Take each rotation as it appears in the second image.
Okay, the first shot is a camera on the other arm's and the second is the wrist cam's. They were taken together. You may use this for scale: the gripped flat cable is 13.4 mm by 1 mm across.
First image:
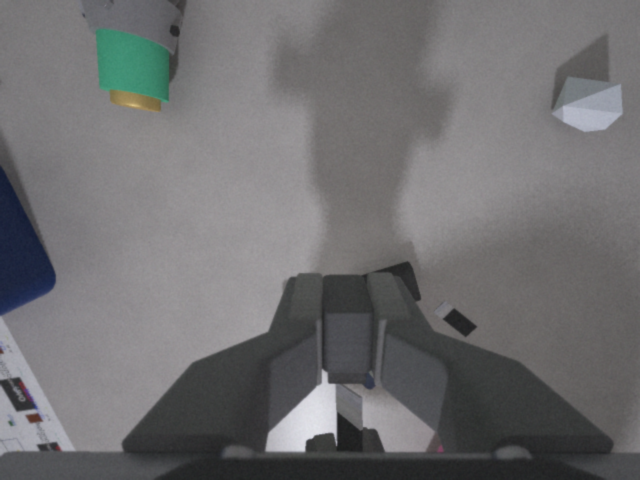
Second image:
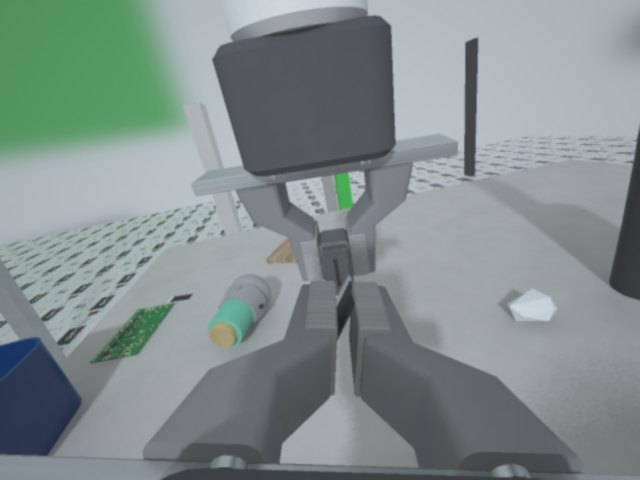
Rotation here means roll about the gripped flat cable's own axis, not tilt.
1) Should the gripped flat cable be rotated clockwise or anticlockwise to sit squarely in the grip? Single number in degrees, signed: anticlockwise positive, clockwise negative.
24
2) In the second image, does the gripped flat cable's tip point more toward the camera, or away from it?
Away
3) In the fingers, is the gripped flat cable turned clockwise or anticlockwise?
Clockwise
